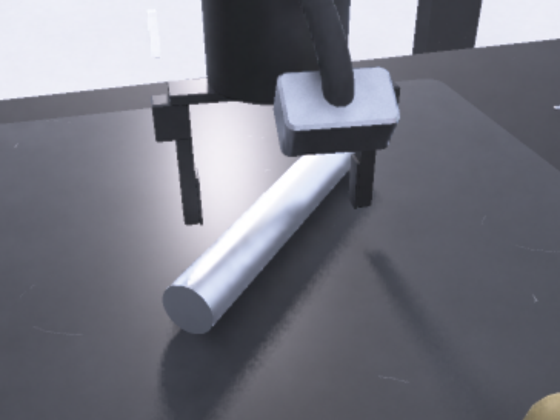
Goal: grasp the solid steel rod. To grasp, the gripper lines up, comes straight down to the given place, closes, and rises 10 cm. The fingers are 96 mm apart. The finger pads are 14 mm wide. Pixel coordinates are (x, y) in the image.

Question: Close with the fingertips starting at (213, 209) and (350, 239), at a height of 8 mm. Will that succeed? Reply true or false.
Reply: true
